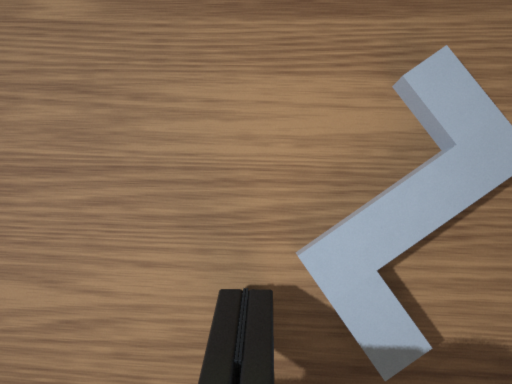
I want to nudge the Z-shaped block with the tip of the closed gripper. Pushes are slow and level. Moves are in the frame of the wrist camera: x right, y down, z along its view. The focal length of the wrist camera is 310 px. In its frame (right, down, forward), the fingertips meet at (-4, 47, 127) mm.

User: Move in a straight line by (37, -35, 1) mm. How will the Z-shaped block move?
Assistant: It slides, and turns clockwise by about 10° (seen from above).
